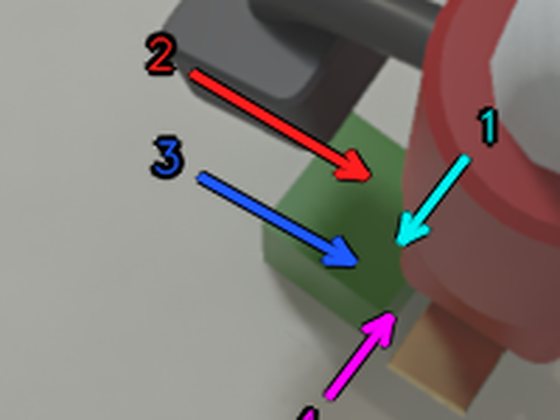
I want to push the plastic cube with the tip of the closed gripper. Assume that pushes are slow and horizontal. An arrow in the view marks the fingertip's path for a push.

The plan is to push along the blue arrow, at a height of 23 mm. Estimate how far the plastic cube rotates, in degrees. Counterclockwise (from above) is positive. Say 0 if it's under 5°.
33
